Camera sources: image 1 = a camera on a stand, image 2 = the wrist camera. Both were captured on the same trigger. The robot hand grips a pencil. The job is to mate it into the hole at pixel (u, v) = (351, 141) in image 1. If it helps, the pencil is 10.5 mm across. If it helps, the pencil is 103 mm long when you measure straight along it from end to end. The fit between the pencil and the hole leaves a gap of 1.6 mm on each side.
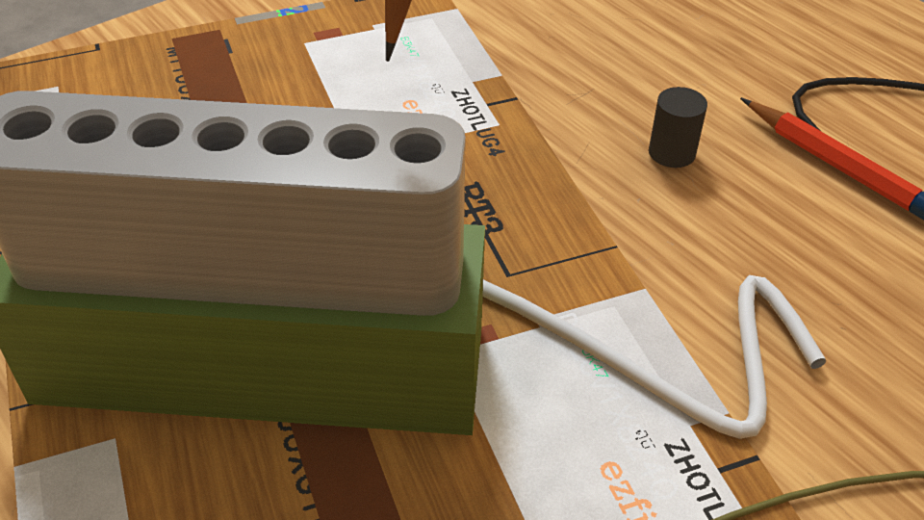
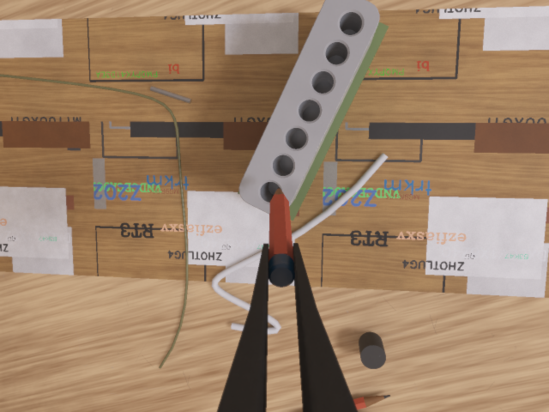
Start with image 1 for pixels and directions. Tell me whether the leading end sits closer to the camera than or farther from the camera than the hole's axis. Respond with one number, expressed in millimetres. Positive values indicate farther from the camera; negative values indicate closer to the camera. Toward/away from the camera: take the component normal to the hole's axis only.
+3
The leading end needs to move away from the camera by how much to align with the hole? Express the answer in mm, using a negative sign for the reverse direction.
-3
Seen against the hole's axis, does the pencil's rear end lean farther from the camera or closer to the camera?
farther
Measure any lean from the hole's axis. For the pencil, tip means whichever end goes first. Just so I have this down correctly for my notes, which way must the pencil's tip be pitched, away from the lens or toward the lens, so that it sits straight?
Away
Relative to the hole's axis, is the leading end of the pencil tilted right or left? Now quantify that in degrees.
12° left
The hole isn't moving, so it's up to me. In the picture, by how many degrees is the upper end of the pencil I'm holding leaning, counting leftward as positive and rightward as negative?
-12°
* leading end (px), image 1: (387, 60)
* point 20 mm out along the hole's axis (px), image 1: (346, 84)
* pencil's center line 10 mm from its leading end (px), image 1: (393, 26)
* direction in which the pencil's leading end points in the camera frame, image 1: [-0.20, 0.81, 0.55]
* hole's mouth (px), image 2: (282, 165)
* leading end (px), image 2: (278, 187)
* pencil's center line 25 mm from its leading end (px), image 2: (279, 202)
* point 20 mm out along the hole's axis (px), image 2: (279, 166)
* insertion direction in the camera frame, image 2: [0.12, -0.12, 0.98]
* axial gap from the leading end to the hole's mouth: 25 mm
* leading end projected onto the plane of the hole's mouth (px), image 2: (283, 184)
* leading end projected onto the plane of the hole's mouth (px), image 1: (391, 131)
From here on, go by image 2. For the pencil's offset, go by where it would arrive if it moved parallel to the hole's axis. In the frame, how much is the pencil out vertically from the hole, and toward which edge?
12 mm, toward the bottom edge
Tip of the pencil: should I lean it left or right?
Right.
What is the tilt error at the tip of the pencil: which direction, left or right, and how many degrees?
Left, 7°
